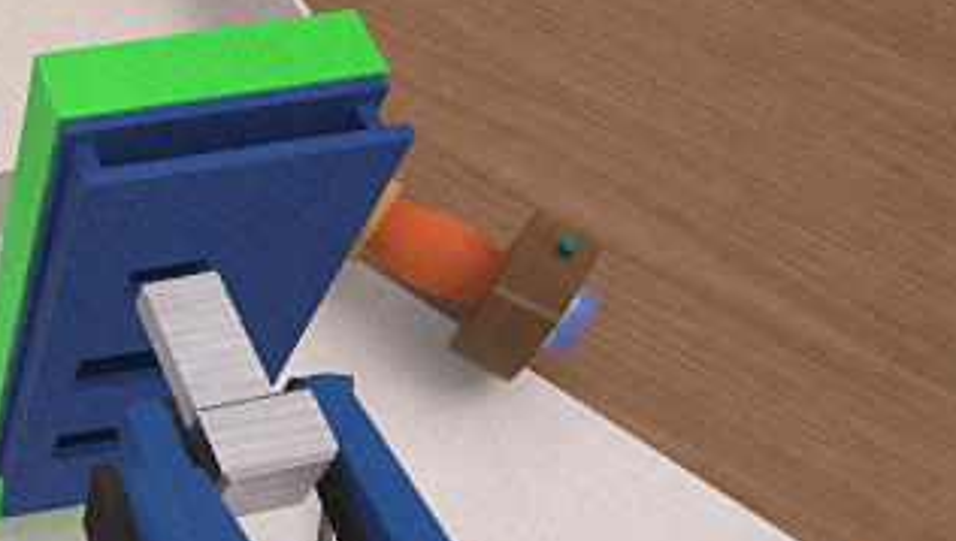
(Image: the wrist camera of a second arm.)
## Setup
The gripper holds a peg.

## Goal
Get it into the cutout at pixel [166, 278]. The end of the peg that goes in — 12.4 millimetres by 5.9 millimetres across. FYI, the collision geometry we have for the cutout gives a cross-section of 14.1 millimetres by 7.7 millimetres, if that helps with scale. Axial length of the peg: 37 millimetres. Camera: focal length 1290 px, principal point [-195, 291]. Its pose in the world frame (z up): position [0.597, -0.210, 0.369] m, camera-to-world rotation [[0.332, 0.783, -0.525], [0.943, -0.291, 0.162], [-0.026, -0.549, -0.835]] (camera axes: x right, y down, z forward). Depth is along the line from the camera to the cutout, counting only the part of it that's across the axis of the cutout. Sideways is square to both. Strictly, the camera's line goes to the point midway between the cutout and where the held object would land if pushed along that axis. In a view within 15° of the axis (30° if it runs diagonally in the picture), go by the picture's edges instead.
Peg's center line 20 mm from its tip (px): [223, 394]
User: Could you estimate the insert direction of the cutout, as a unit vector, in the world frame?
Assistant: [-0.98, 0.17, 0.00]
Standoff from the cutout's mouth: 15.8 mm
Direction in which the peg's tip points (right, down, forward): [-0.21, -0.81, 0.54]
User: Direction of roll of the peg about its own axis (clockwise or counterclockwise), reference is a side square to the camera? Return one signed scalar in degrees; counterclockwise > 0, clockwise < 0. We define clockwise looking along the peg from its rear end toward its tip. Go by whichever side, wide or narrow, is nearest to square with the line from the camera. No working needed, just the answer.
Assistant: -24
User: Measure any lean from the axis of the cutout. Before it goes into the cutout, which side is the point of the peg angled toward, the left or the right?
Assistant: It's angled toward the left.
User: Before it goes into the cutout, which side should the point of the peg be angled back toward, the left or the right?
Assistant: It should be angled back toward the right.
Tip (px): [175, 288]
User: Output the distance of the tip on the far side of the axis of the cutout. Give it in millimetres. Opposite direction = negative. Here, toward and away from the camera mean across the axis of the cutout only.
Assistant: -24.0
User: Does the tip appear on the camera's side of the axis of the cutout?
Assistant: Yes
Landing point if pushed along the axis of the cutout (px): [145, 211]
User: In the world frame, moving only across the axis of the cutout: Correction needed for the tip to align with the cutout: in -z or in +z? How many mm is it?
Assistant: 22.5 mm -z
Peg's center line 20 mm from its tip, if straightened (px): [217, 395]
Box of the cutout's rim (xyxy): [124, 260, 208, 295]
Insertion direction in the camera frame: [-0.16, -0.82, 0.55]
